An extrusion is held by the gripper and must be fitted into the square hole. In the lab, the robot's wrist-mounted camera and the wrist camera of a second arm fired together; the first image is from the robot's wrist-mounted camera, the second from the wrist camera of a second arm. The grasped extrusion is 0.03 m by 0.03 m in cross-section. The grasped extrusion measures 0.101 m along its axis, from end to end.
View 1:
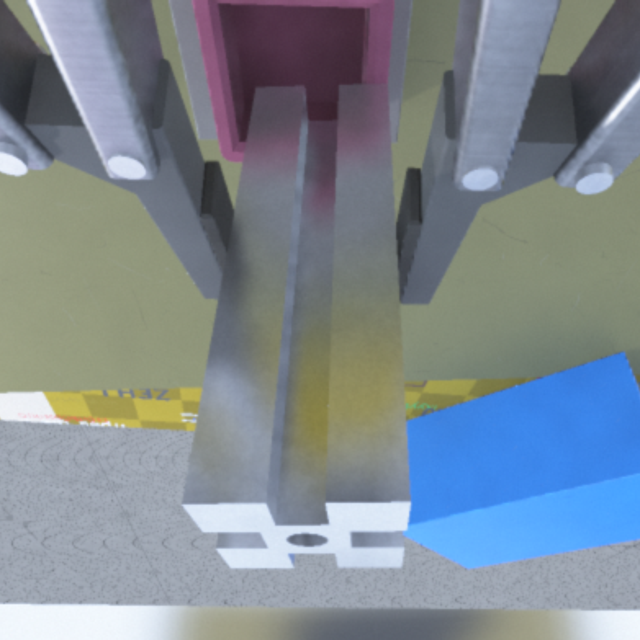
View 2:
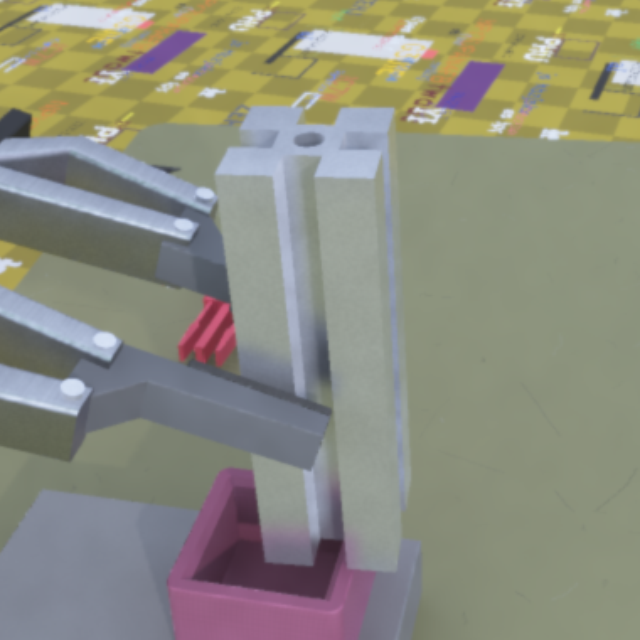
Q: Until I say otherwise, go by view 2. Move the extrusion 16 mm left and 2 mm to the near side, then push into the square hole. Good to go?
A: No. Twist the extrusion 4° clockwise, as seen from its tail end. Then make that move, and slide it straight in.
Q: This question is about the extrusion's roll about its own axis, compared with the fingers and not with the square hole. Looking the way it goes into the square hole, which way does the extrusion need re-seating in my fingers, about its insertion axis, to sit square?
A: Clockwise
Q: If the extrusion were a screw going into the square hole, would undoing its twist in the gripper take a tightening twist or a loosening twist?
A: It would take a tightening twist of 4 degrees.
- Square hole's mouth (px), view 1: (297, 85)
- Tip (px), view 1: (326, 145)
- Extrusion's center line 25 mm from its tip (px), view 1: (323, 212)
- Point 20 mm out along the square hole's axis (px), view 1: (295, 139)
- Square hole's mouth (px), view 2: (276, 533)
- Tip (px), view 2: (341, 518)
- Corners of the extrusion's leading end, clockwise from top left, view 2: (292, 470), (411, 478), (395, 572), (265, 562)
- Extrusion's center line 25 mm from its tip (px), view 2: (334, 437)
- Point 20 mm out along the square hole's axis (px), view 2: (270, 468)
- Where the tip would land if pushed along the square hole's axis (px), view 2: (341, 522)
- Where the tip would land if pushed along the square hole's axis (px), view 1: (326, 142)
